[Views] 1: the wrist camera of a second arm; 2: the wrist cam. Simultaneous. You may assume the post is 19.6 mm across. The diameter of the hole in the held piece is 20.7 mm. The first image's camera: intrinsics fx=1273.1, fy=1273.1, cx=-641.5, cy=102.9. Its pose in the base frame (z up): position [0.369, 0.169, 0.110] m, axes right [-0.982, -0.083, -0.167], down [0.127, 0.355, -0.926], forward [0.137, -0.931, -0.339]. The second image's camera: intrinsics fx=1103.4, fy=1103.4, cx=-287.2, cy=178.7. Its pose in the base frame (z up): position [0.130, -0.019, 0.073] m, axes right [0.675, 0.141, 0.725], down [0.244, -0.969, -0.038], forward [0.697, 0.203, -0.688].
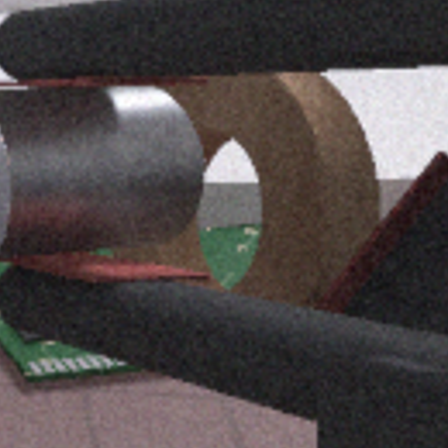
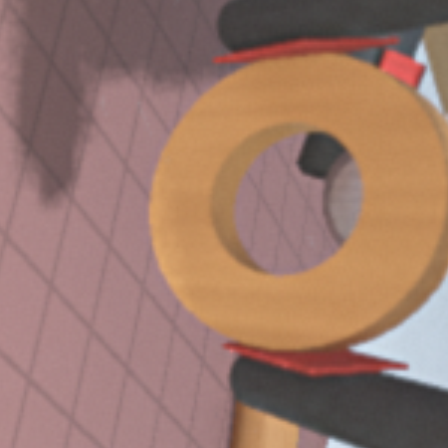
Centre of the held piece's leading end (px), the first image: (202, 212)
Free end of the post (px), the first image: (151, 163)
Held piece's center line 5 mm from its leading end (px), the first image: (243, 215)
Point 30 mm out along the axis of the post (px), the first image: (360, 150)
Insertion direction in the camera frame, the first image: [-0.98, 0.05, -0.18]
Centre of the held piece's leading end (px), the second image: (306, 206)
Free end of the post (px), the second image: (389, 204)
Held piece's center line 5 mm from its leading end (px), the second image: (286, 199)
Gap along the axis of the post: 9 mm
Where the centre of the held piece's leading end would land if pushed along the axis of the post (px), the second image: (336, 202)
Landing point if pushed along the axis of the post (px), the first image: (141, 217)
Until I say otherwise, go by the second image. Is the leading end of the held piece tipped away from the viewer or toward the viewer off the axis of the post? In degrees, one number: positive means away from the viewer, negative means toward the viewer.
-1
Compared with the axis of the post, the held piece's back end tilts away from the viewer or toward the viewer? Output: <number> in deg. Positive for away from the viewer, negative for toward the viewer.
1
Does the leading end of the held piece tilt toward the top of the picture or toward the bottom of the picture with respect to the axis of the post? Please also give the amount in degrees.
13° down
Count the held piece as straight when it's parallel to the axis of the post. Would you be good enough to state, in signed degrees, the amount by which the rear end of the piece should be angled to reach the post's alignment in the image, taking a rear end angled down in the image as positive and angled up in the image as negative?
+13°
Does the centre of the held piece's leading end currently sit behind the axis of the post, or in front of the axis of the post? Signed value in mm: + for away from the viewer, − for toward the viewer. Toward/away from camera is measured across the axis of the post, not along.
7
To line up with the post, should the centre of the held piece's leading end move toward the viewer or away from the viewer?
Toward
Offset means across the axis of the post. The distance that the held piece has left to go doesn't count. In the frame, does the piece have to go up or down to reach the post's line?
It has to go down in the frame.
